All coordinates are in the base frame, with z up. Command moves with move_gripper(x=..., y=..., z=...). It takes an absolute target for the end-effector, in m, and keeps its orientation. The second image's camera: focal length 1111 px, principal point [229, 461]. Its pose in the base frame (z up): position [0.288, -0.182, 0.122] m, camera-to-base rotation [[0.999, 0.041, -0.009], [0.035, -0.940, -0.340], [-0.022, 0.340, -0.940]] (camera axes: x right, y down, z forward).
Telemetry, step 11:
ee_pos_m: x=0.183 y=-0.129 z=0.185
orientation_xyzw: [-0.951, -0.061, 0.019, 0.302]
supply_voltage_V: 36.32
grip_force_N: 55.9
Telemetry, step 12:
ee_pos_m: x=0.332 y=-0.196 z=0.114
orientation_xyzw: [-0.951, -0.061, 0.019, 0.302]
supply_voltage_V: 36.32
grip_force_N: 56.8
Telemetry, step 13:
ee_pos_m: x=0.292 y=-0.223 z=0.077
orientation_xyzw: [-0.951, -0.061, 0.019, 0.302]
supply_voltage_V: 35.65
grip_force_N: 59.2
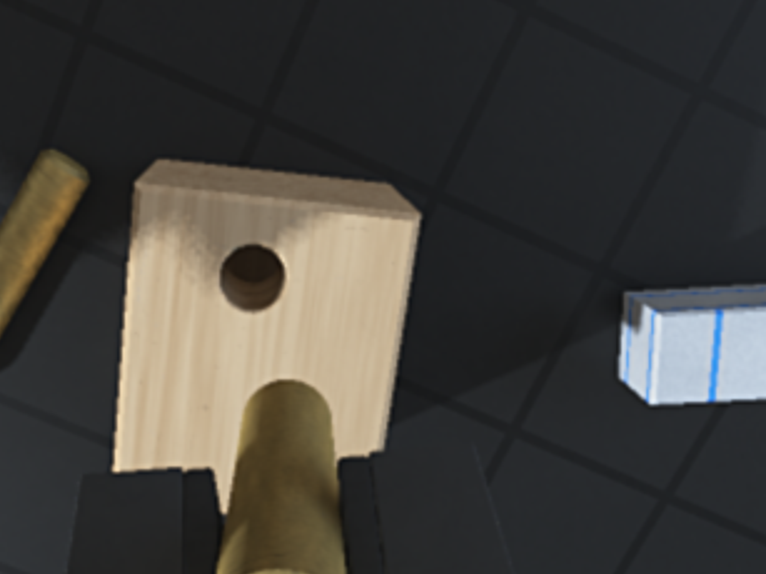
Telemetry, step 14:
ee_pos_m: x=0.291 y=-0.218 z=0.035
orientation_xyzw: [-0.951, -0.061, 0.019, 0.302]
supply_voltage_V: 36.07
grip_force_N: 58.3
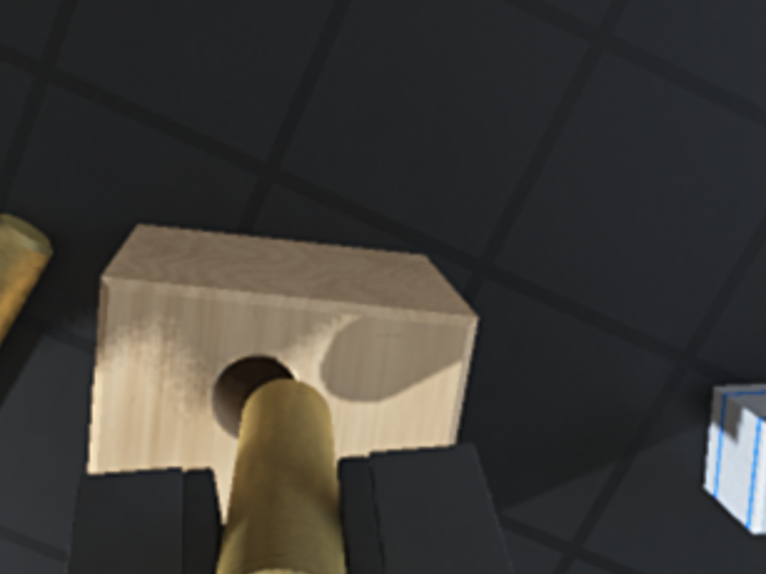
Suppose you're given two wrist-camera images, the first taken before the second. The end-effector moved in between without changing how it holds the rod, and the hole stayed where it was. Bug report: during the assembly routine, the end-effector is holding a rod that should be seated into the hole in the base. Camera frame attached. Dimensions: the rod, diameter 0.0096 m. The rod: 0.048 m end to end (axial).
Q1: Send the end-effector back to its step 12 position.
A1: move_gripper(x=0.332, y=-0.196, z=0.114)
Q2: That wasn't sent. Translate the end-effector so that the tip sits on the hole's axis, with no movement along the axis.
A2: move_gripper(x=0.288, y=-0.217, z=0.035)
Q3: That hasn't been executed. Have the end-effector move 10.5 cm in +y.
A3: move_gripper(x=0.291, y=-0.113, z=0.035)
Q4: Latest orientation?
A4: [-0.951, -0.061, 0.019, 0.302]
